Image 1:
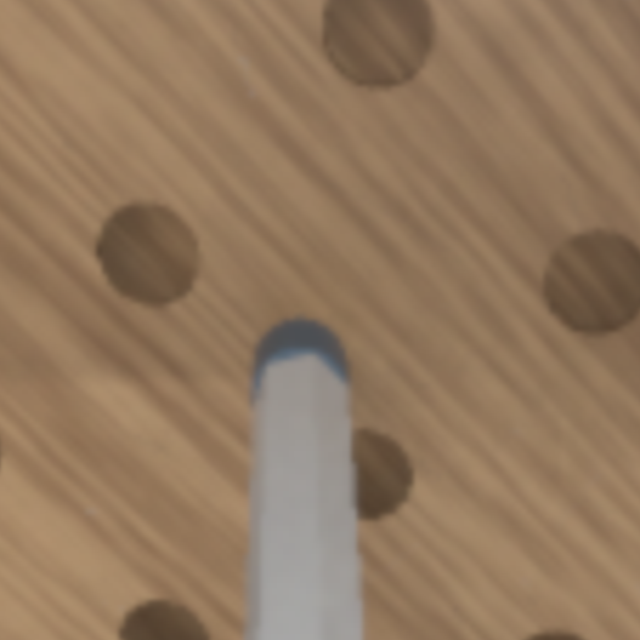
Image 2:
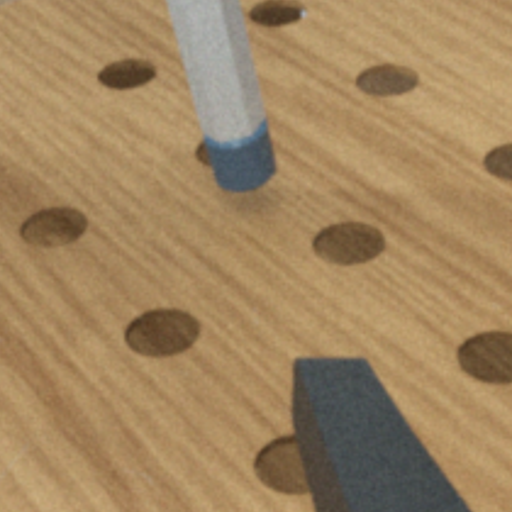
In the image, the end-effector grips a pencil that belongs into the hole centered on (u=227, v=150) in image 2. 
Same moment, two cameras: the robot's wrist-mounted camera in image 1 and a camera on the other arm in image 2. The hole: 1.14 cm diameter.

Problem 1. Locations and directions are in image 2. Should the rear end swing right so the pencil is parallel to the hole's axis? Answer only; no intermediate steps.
yes
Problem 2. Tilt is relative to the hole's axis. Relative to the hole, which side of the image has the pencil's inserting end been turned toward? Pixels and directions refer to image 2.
Right
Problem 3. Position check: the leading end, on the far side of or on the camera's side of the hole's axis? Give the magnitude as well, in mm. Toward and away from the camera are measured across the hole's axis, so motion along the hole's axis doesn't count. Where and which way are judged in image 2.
17.0 mm to the camera's side
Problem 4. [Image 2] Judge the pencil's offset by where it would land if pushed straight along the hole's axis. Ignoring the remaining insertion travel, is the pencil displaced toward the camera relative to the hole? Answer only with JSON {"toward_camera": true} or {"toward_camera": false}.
{"toward_camera": true}
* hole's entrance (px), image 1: [363, 475]
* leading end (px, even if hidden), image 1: [299, 360]
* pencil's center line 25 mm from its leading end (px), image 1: [301, 460]
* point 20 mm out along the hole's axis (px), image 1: [344, 561]
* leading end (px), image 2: [247, 177]
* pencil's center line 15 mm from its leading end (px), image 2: [227, 97]
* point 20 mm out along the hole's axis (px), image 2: [218, 45]
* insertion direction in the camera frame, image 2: [0.12, 0.72, 0.68]
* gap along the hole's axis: 5.7 mm
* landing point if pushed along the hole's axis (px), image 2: [249, 206]
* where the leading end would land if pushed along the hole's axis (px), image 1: [306, 339]
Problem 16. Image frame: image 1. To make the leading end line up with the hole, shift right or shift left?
right
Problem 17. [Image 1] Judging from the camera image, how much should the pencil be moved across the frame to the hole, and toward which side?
10.2 mm toward the right
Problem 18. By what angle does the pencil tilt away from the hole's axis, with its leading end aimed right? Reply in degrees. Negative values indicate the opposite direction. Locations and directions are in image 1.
-7.2
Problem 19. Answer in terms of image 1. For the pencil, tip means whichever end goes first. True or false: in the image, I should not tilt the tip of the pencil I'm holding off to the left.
True
